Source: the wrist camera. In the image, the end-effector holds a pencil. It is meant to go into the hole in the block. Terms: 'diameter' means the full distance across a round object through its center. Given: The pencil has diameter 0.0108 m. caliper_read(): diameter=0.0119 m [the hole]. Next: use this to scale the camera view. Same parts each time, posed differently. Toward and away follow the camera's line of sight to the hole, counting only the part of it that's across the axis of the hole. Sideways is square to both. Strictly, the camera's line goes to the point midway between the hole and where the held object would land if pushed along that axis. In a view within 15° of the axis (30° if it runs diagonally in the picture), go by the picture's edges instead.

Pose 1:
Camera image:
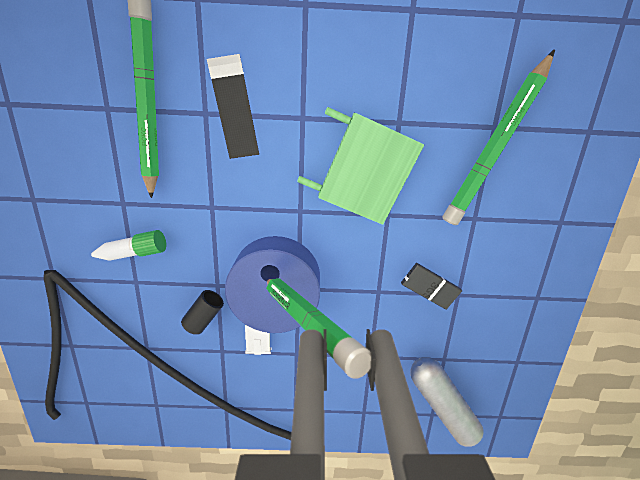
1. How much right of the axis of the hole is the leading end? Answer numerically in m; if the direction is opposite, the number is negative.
0.0000

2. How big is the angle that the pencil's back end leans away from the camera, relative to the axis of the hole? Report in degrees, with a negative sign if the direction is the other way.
-18

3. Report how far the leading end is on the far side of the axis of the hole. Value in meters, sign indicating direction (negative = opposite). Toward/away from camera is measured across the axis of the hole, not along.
+0.0027

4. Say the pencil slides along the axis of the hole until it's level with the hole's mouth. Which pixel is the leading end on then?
[268, 277]

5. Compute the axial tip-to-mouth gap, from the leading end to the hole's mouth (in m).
0.0035 m

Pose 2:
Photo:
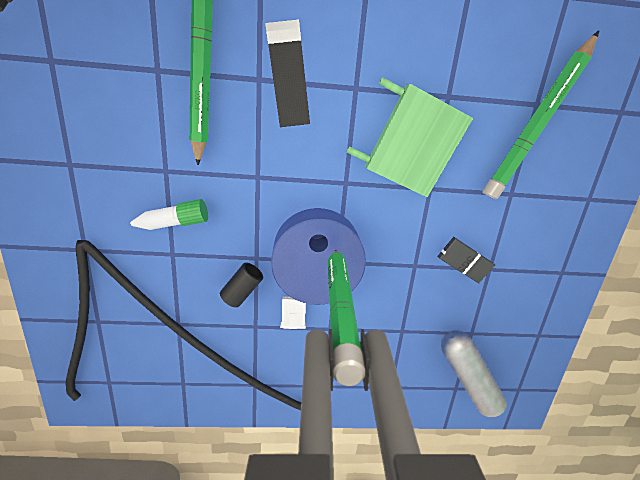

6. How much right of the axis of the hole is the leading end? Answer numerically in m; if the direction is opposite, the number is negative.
+0.0095

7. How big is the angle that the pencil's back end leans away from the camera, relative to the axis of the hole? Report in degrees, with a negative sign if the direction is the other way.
-1

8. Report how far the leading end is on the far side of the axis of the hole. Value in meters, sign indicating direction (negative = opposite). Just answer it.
+0.0065

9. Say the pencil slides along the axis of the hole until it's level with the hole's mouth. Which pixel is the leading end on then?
[335, 249]

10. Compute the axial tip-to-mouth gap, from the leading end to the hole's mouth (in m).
0.0017 m

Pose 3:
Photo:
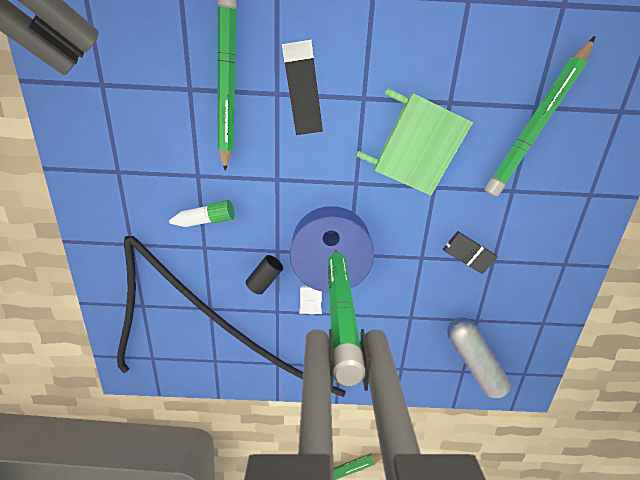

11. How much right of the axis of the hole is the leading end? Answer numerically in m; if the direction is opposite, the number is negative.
+0.0024

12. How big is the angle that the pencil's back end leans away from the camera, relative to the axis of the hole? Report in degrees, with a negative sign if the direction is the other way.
-2

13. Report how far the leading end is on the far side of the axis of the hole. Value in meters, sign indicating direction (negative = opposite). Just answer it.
-0.0027

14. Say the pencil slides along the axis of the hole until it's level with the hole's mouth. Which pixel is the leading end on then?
[334, 234]

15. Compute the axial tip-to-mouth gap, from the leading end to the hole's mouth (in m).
0.0265 m

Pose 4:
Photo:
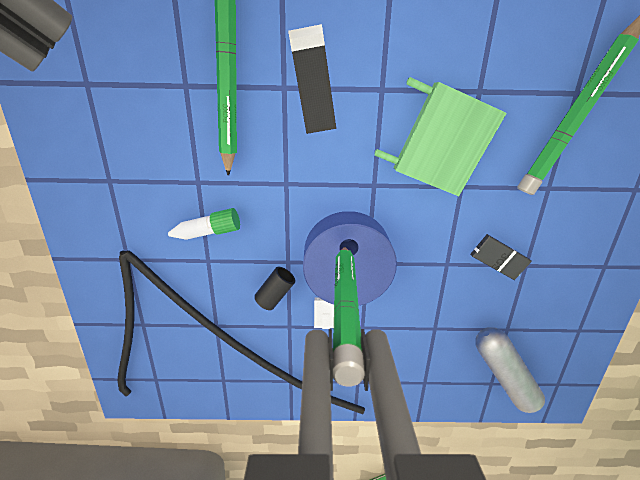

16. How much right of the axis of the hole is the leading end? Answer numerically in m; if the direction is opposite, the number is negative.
-0.0026

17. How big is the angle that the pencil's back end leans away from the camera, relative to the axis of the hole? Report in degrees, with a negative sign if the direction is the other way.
-2

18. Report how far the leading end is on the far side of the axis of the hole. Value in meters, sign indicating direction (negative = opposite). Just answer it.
-0.0015

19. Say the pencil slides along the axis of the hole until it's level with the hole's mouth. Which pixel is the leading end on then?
[344, 246]

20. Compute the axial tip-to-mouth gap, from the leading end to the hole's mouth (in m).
0.0017 m

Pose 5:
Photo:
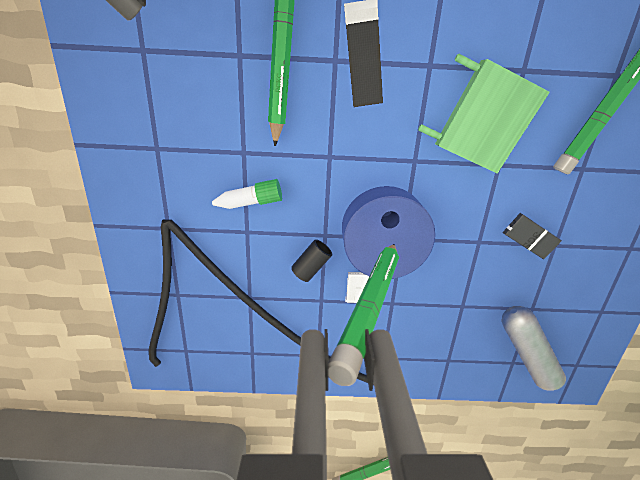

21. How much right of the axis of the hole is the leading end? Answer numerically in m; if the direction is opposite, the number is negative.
-0.0047

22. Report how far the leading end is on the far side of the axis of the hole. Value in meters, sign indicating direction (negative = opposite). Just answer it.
+0.0065

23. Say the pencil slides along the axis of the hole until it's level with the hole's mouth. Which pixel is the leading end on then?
[387, 231]

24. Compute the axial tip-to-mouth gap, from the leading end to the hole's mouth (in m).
0.0204 m

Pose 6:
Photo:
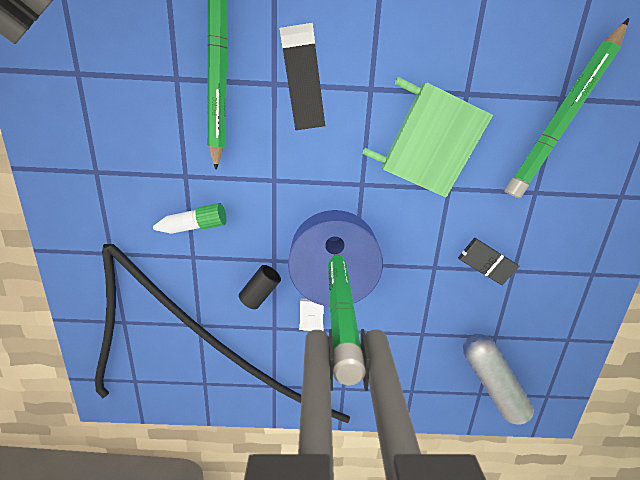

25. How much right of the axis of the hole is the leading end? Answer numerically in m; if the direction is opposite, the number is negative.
+0.0003

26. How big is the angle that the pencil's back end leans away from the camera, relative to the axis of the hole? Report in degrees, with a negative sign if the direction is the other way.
-1

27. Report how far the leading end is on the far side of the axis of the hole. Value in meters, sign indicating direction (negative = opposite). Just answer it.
+0.0058

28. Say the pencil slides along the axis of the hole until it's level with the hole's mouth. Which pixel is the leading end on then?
[336, 254]

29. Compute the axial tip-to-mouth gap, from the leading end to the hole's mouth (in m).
0.0002 m

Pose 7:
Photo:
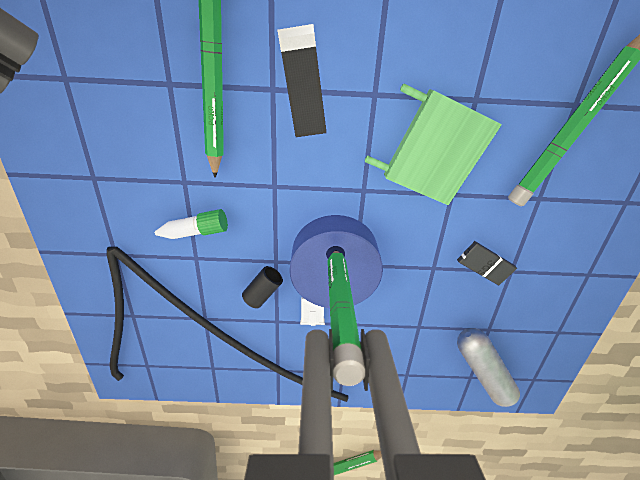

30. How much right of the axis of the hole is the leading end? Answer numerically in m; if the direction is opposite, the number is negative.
+0.0002

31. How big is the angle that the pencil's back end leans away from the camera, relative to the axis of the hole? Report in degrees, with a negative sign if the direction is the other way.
-8

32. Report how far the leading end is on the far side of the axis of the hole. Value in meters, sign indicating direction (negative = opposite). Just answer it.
-0.0025

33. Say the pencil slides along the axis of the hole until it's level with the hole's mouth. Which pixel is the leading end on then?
[335, 250]

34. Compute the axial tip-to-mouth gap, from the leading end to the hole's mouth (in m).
0.0002 m

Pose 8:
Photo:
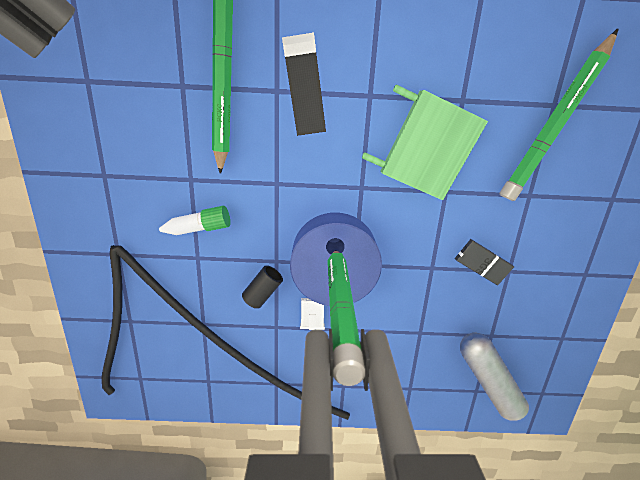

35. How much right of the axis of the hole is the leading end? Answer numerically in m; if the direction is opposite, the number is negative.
0.0000

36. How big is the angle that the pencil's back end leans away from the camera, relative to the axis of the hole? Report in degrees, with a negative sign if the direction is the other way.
0

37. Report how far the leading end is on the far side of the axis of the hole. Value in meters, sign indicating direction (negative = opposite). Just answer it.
0.0000

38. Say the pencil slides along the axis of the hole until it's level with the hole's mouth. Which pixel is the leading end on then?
[335, 246]

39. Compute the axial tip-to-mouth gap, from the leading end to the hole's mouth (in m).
0.0066 m
